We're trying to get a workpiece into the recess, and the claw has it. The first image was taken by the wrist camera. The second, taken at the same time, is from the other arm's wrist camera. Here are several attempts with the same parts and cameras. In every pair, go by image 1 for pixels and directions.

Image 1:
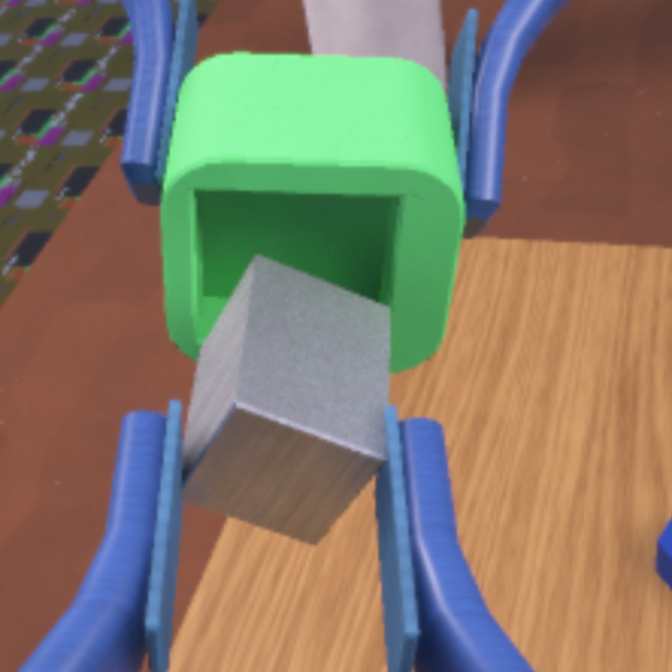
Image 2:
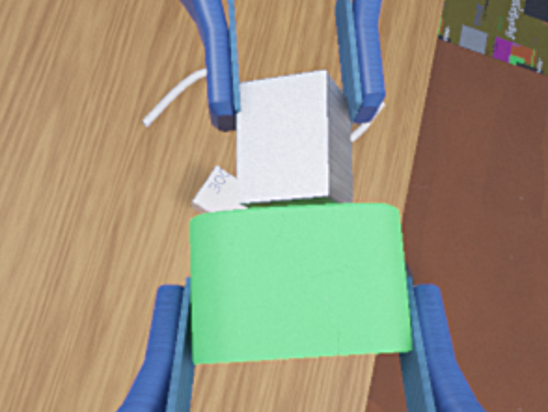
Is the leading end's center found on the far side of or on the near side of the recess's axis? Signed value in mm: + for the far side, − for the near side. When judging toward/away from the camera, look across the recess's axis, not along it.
5.6

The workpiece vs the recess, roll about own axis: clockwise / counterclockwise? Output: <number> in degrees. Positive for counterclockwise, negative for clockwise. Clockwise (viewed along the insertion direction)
-23
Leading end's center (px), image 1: (292, 327)

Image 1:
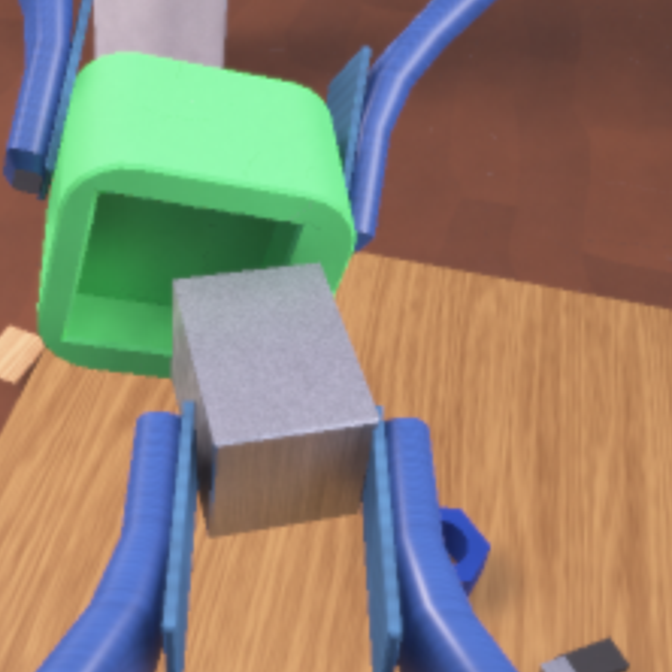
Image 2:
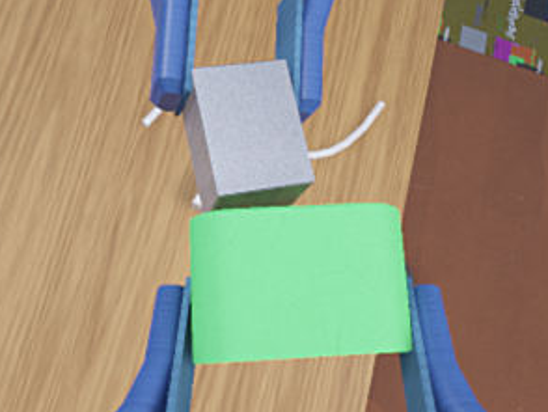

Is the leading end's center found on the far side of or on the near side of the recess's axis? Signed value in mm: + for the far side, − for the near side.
2.6

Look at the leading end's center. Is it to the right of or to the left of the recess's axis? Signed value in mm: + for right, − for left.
8.1

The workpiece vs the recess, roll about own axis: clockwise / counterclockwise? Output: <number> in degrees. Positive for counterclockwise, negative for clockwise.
12
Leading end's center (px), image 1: (242, 320)

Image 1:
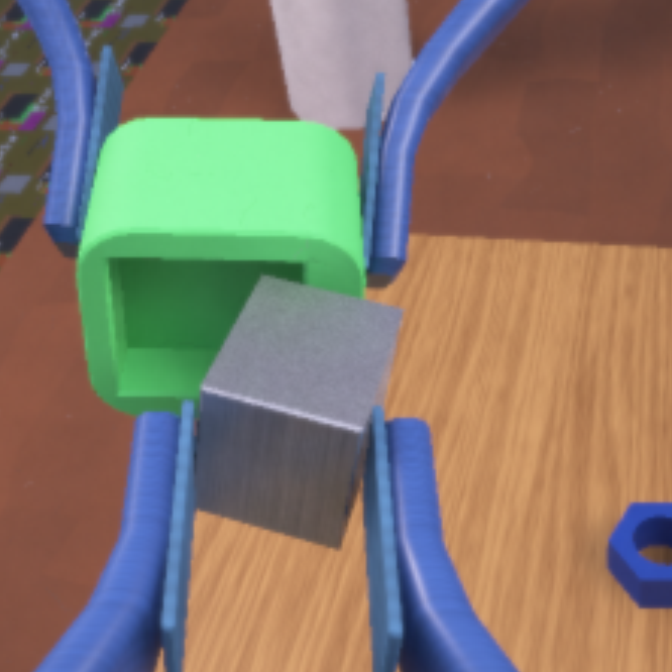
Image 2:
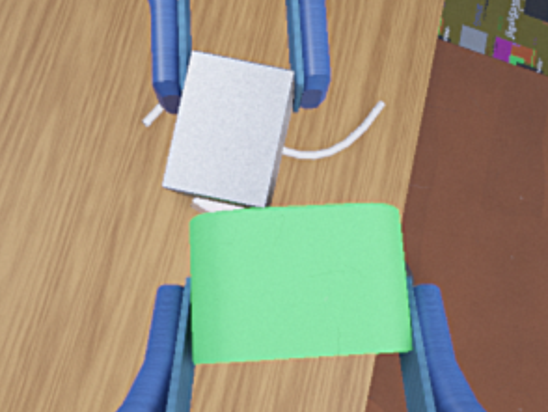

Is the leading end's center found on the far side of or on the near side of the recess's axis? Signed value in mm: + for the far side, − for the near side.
-2.3

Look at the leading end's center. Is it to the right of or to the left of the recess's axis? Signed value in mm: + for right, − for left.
15.8

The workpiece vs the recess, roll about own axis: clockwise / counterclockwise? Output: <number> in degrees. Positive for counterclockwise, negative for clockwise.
-4
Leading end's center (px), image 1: (323, 348)

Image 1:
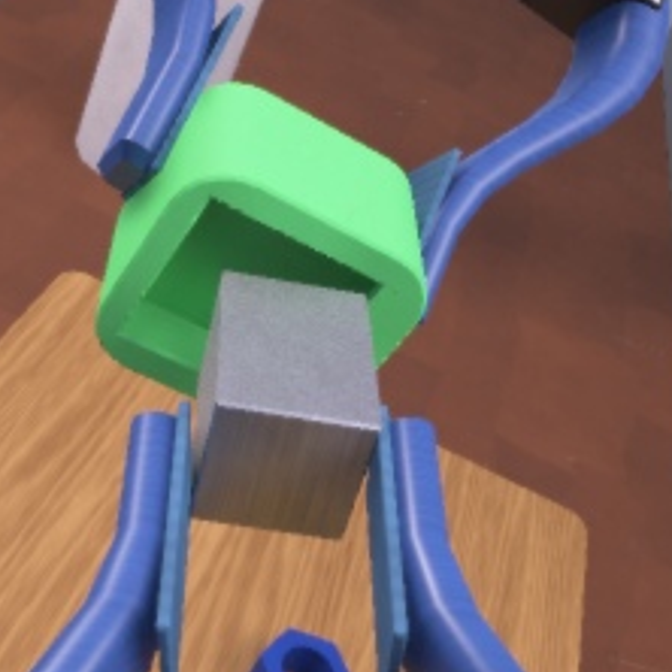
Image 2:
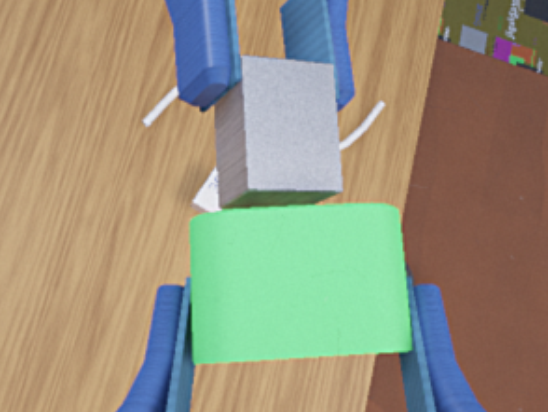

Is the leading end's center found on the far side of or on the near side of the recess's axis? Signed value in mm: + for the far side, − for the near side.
1.0

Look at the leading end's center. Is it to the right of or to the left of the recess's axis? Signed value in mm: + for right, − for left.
4.5

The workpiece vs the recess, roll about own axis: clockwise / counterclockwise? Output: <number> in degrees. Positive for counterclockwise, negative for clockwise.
19
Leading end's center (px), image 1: (279, 337)
